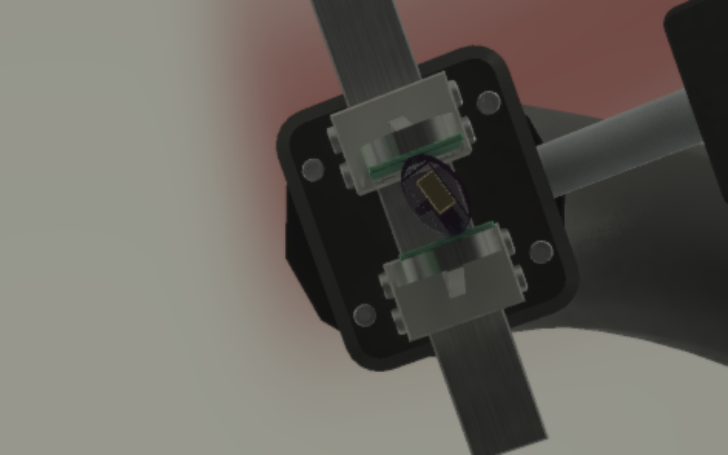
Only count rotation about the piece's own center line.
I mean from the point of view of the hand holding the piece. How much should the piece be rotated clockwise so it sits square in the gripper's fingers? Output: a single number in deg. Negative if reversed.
-17
